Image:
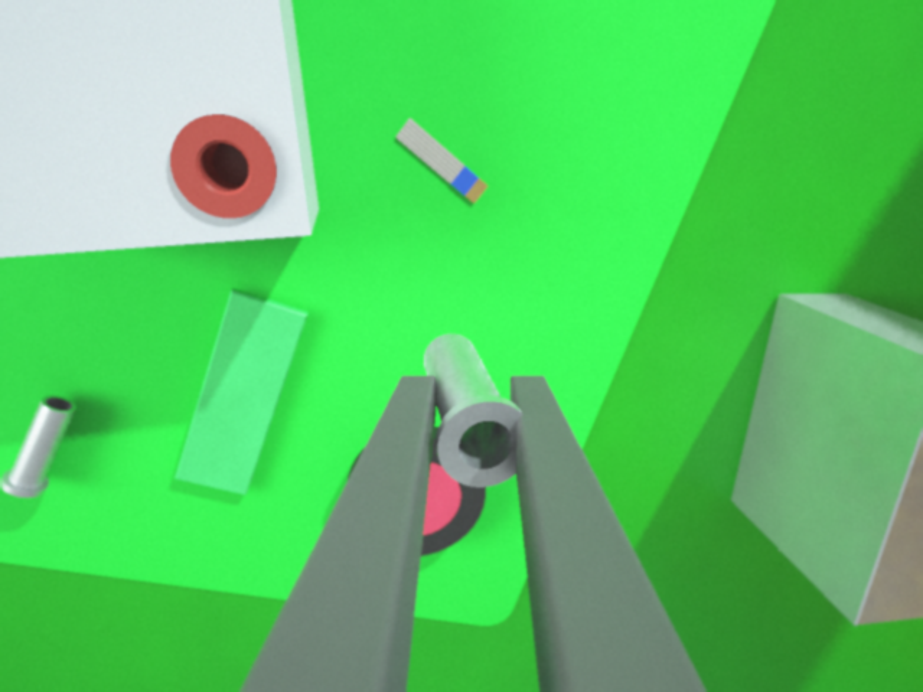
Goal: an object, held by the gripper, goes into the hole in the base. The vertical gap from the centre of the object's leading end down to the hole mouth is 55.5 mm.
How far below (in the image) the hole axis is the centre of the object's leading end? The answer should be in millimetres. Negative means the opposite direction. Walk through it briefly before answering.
Tip at [450, 358], hole at [223, 167]
Gap along the axis ≈ 55.5 mm
Pushed straight in, it lands at [419, 283]
Its miss has a component of 121.1 px down in the image
Scale that way ≈ 4.07 px/mm
Offset = 121.1 / 4.07 = 29.8 mm
Final answer: 29.8
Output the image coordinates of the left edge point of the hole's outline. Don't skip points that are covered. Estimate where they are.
[199, 168]
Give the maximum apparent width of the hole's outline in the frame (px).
52 px
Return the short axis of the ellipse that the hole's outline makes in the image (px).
46 px
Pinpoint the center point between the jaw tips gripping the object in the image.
[472, 394]
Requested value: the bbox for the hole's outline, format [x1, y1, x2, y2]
[198, 143, 248, 191]
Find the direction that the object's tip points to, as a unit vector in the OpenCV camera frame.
[-0.18, -0.36, 0.91]
